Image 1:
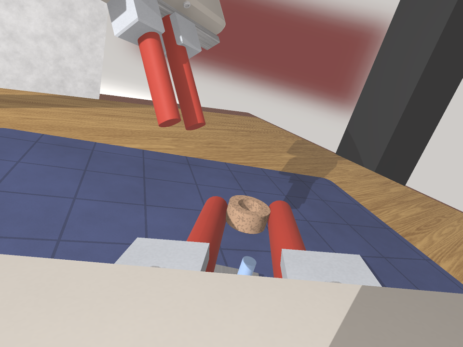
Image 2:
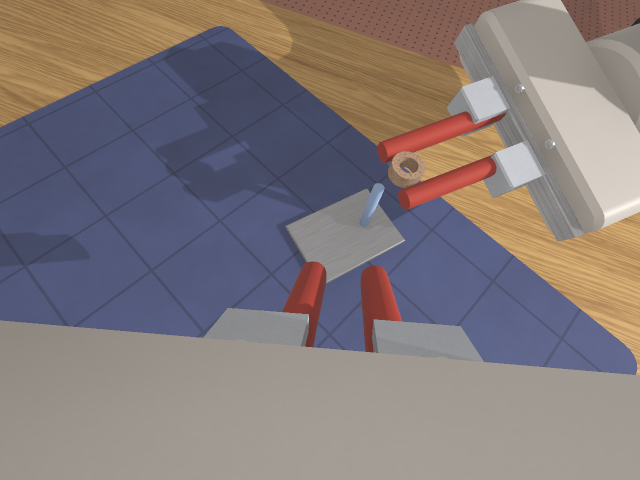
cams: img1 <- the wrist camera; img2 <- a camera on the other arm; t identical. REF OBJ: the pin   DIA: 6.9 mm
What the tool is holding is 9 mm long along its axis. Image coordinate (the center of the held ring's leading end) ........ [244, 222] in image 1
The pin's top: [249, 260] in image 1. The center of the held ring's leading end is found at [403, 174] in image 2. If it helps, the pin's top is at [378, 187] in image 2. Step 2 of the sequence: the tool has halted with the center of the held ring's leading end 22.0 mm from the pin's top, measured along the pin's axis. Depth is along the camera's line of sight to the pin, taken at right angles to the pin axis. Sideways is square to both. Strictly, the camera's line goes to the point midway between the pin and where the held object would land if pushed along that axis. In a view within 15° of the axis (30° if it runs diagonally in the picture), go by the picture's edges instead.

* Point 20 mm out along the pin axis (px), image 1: [262, 225]
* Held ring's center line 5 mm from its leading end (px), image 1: [247, 212]
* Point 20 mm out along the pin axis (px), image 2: [387, 167]
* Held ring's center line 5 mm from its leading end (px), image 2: [406, 169]
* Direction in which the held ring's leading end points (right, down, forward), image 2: [-0.09, 0.41, 0.91]
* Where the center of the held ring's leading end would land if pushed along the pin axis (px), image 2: [392, 196]
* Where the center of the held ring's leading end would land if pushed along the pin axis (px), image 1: [231, 262]
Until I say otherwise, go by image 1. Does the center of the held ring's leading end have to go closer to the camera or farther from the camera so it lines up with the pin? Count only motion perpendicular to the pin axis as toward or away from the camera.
Farther
